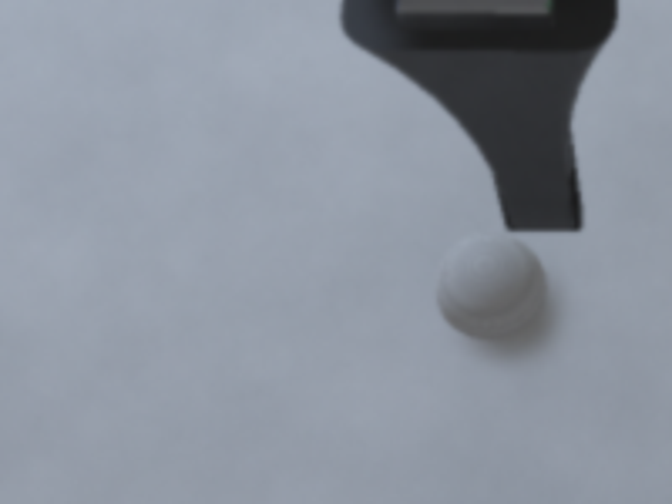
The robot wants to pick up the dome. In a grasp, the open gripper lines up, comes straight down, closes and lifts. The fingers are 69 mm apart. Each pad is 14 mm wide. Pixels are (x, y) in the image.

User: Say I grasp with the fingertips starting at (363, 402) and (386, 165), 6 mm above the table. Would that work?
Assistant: No.
